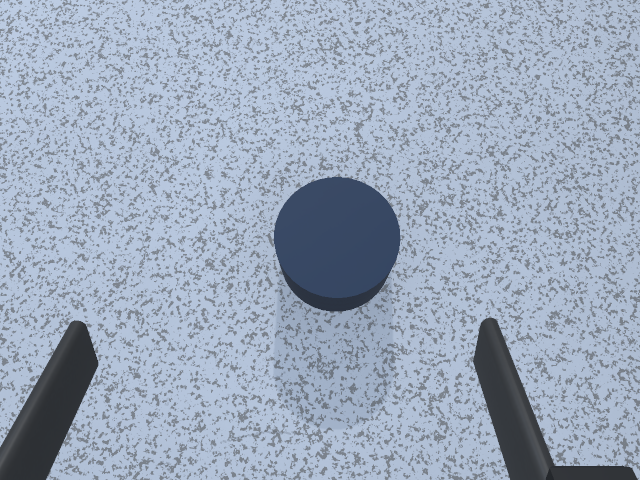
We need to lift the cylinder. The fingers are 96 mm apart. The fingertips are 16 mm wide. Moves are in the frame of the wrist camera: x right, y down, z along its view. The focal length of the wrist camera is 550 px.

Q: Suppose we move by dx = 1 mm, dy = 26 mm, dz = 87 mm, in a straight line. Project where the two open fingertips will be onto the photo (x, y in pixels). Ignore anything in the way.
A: [182, 367] and [417, 366]

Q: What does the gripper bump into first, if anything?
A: The table

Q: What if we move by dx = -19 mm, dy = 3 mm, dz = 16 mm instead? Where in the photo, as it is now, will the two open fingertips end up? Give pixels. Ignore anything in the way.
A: [48, 346] and [391, 344]

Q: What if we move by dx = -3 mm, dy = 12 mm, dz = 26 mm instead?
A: [119, 369] and [442, 367]

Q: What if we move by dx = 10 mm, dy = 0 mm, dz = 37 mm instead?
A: [171, 321] and [473, 319]

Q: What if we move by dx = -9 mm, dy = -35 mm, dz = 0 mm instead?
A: [57, 204] and [440, 202]
